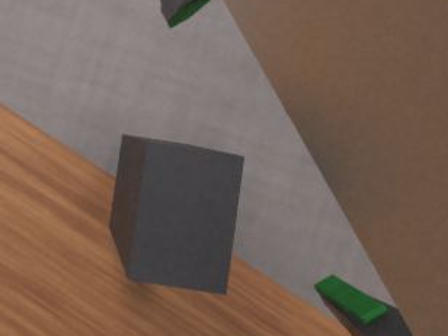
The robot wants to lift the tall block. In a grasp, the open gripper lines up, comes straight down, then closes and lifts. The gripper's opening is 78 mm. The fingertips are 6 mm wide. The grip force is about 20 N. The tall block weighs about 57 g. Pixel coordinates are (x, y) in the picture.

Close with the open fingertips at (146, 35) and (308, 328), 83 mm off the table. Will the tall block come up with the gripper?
No
